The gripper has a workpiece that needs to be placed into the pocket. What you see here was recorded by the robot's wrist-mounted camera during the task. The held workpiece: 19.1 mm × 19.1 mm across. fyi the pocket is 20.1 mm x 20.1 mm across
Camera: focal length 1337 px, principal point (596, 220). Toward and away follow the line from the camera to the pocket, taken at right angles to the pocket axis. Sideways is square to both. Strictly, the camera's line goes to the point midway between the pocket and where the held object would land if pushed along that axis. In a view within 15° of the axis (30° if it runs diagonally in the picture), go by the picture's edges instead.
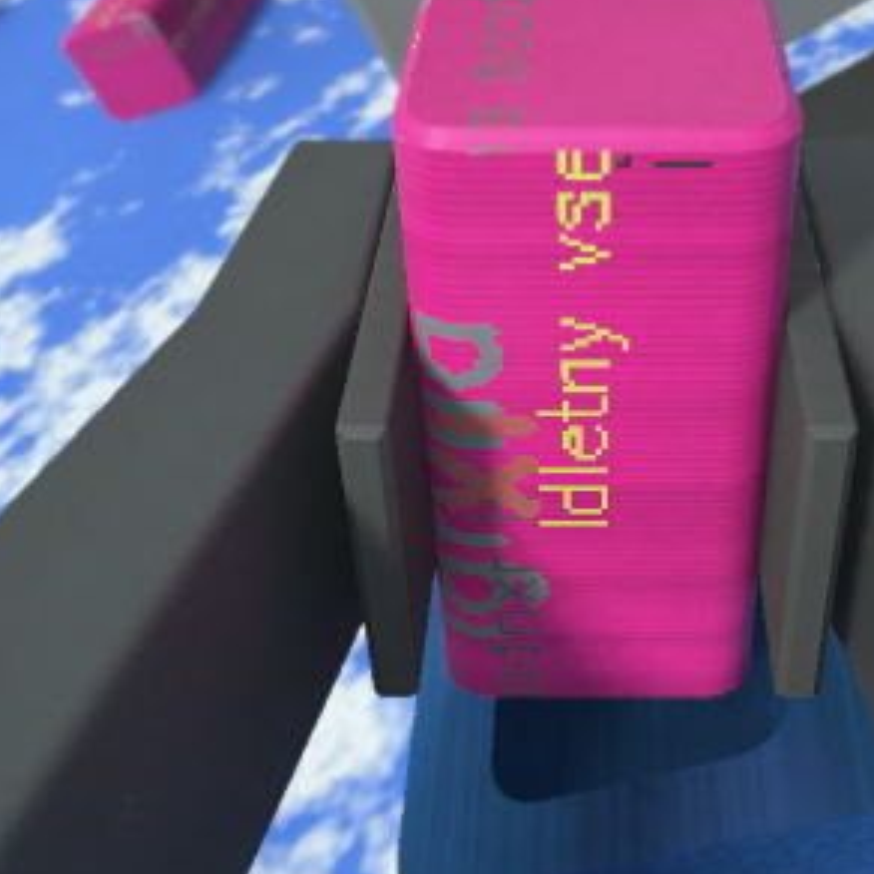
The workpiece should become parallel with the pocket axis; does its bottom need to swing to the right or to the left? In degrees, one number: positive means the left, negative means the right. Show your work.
Bottom at (596, 581)
30 mm back along its center line: (596, 205)
If it were straight, that would be at (395, 244)
The difference has a component of 190.3 px to the right
At about 18.35 px/mm, that's 190.3 / 18.35 = 10.4 mm
Its top leans asin(10.4 / 30) = 20° that way, so its bottom points to the left
So: -20

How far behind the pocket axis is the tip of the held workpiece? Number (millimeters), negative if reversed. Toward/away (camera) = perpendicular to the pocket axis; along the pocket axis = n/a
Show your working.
Bottom at (596, 581), pocket at (632, 642)
Gap along the axis ≈ 4.9 mm
Pushed straight in, it lands at (622, 625)
Its miss has a component of 20.2 px away from the viewer
Scale that way ≈ 11.34 px/mm
Offset = 20.2 / 11.34 = 1.8 mm
So: 1.8

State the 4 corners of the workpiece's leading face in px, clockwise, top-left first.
(475, 486), (718, 486), (740, 693), (453, 693)

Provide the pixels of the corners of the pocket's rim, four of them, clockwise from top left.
(504, 562), (759, 493), (794, 743), (487, 814)

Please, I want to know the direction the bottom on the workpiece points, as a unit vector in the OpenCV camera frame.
[0.00, 0.83, 0.56]

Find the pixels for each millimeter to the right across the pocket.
14.9

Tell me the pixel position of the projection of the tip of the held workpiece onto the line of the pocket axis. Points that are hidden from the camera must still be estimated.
(606, 599)
